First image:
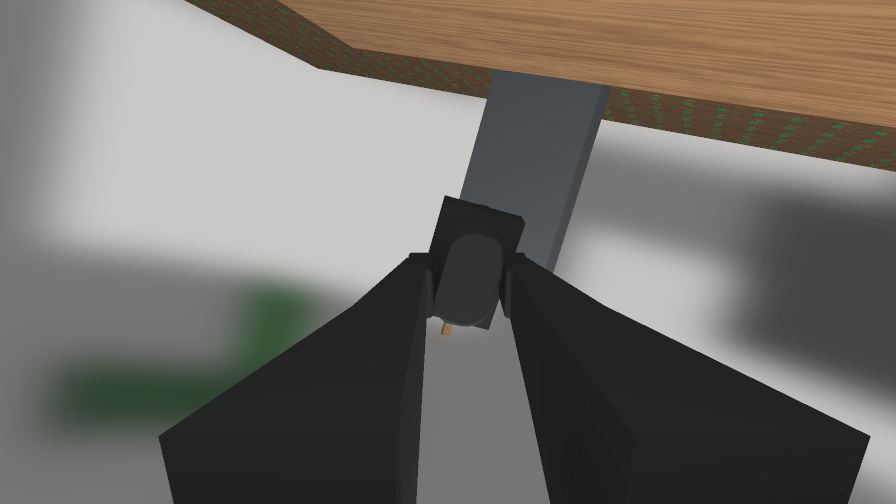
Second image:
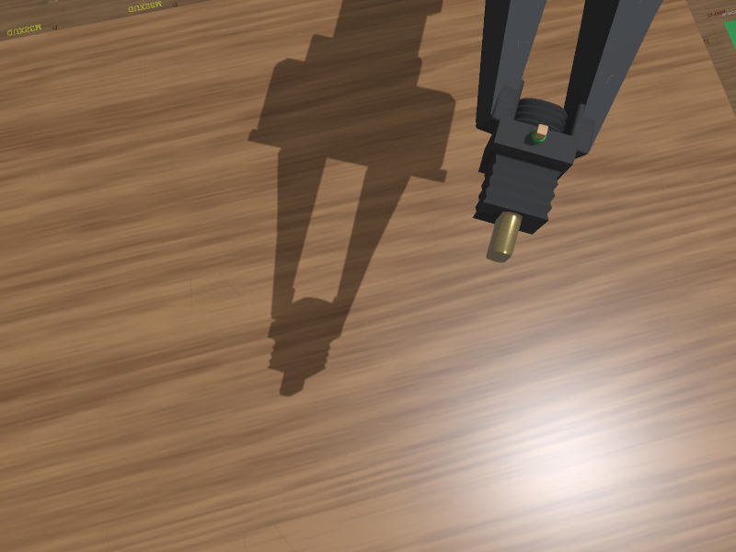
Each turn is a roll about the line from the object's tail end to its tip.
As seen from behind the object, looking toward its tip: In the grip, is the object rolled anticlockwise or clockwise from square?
clockwise

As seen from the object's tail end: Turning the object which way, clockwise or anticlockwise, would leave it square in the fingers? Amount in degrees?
16° anticlockwise

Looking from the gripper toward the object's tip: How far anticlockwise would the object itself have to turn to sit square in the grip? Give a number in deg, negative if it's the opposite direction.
16
